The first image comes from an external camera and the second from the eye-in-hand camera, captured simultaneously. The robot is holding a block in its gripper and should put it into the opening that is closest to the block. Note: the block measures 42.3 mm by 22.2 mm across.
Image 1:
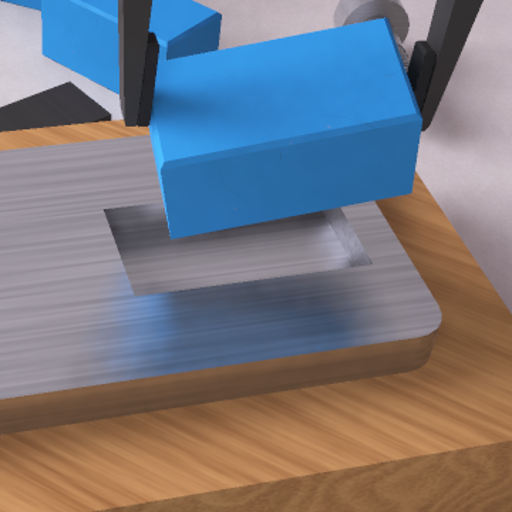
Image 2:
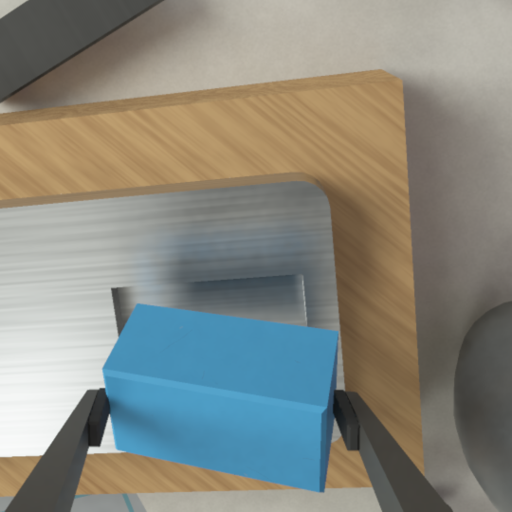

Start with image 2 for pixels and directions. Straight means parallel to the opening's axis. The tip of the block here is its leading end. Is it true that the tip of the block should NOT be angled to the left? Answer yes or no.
no

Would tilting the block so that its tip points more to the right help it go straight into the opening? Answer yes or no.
no

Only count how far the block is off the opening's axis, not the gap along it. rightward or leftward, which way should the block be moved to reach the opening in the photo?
leftward

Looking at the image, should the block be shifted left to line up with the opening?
Yes

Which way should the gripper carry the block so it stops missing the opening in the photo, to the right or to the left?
It should carry it to the left.

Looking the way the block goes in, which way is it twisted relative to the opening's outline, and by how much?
Clockwise, 6°

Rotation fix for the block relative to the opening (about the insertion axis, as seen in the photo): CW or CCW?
CCW

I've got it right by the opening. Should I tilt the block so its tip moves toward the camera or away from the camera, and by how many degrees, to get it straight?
Tip away from the camera, 16°

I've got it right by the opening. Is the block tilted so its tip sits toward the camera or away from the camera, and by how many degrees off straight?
Tip toward the camera, 16°

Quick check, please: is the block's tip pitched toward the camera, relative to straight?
Yes

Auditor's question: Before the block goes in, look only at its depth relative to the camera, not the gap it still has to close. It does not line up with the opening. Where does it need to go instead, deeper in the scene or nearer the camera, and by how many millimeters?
Deeper in the scene, 1.9 mm

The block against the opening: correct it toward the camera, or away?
away

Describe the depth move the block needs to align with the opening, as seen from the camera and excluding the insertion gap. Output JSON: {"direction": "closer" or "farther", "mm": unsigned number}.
{"direction": "farther", "mm": 1.9}
